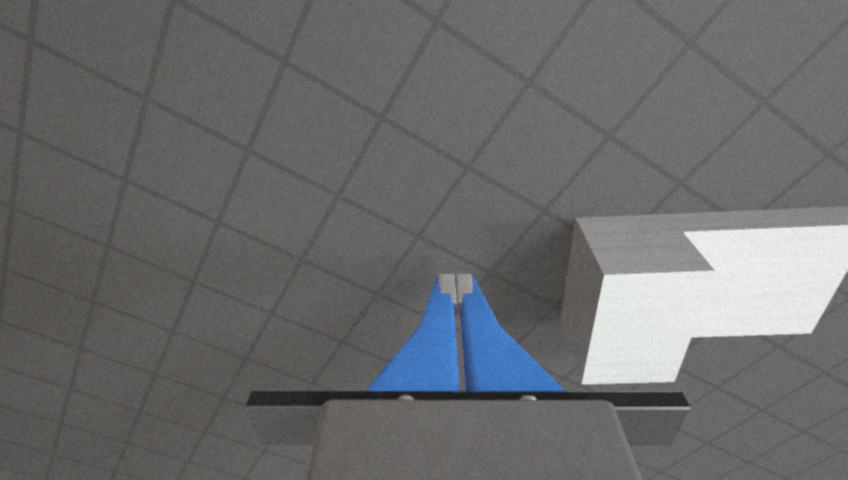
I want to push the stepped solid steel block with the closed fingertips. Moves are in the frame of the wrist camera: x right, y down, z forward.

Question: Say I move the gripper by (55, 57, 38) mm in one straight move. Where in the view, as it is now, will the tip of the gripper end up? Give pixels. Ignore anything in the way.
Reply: (561, 389)

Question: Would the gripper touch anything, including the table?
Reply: No

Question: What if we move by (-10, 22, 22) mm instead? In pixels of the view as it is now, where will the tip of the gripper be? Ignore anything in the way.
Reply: (430, 324)
